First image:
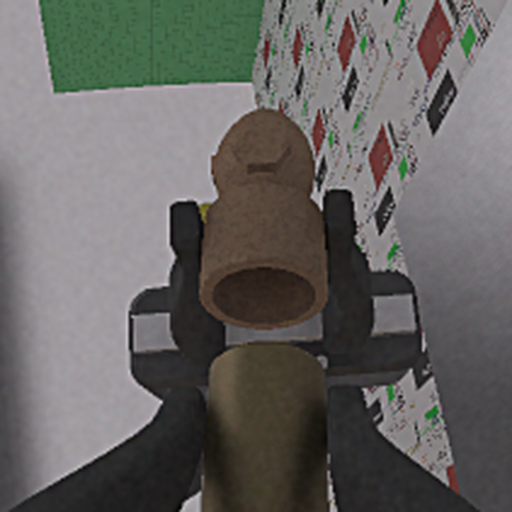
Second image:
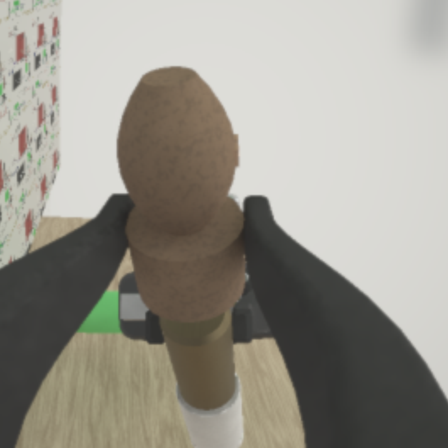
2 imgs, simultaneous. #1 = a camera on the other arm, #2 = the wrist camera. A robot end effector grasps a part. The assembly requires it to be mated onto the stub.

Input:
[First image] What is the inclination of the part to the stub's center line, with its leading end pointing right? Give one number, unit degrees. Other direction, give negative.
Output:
1.2
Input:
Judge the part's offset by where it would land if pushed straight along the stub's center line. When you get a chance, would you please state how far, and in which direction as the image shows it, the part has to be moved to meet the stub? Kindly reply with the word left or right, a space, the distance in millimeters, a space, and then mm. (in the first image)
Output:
right 1.2 mm
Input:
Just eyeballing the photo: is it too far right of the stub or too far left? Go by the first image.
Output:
It's too far left.
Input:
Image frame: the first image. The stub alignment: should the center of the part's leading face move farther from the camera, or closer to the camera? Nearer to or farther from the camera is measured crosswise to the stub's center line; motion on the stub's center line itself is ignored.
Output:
closer
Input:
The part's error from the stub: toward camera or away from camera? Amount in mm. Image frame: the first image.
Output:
Away from camera, 5.4 mm.
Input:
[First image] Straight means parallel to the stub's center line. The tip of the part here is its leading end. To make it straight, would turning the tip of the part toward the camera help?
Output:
Yes
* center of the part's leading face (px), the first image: [263, 297]
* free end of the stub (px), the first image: [267, 368]
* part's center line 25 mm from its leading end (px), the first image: [264, 216]
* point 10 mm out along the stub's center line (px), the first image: [268, 329]
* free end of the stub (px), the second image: [194, 312]
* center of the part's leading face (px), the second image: [191, 281]
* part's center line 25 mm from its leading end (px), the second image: [183, 212]
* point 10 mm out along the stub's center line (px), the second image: [191, 294]
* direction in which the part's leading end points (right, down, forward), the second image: [0.06, 0.88, 0.47]
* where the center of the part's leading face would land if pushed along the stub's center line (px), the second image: [198, 325]
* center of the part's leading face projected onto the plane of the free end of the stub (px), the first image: [261, 381]
